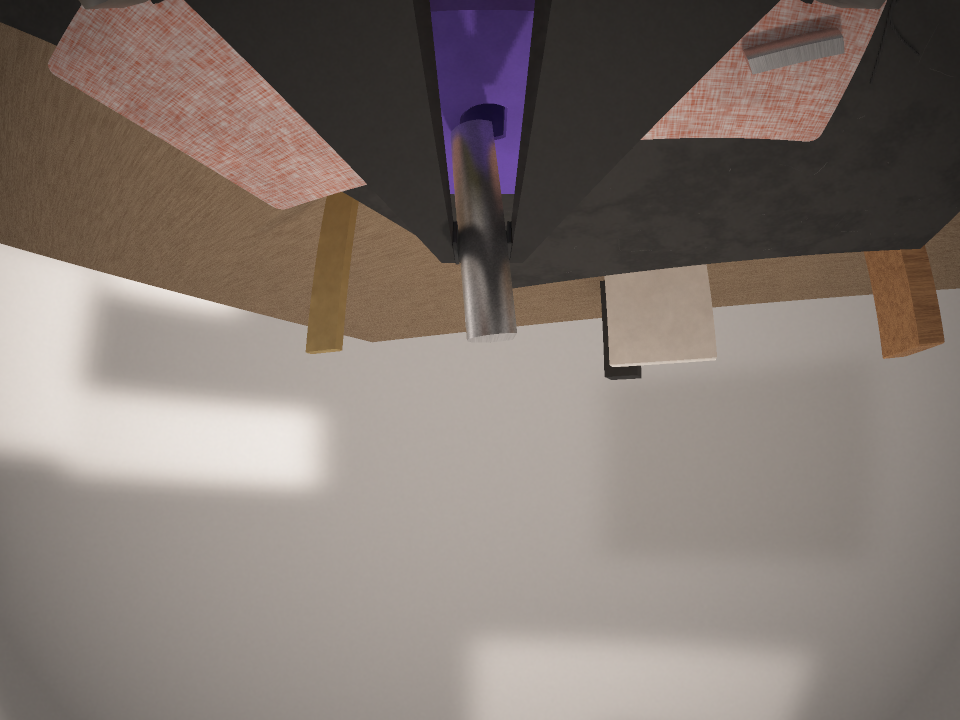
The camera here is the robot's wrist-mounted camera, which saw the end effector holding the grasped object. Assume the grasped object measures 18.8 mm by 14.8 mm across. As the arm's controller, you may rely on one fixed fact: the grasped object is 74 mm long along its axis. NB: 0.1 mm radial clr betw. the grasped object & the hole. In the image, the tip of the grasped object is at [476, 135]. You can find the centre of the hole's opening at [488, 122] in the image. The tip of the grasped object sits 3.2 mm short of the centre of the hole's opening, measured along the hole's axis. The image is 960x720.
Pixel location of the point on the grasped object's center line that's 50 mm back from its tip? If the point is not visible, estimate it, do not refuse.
[490, 263]
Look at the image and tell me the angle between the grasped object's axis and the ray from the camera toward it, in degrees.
54 deg
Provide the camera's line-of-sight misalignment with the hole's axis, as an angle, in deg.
48 deg
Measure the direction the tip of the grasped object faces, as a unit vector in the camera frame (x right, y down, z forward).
[-0.09, -0.99, 0.10]
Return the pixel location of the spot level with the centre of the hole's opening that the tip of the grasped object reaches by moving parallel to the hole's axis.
[476, 128]
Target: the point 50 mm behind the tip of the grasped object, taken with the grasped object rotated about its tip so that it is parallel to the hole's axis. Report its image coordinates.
[473, 260]
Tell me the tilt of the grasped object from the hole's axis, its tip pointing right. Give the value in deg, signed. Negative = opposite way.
-6
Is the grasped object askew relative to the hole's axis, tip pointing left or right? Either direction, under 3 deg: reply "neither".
Left
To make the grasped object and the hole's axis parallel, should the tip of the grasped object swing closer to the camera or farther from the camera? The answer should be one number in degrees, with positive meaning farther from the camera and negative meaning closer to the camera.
4
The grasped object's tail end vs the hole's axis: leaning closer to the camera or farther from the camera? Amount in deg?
Farther, 4 deg
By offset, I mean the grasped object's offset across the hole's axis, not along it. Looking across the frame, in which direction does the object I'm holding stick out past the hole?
To the left.
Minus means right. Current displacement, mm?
4 mm
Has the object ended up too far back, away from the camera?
Yes
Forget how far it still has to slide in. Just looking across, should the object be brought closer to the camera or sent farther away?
closer
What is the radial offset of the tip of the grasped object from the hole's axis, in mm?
6 mm
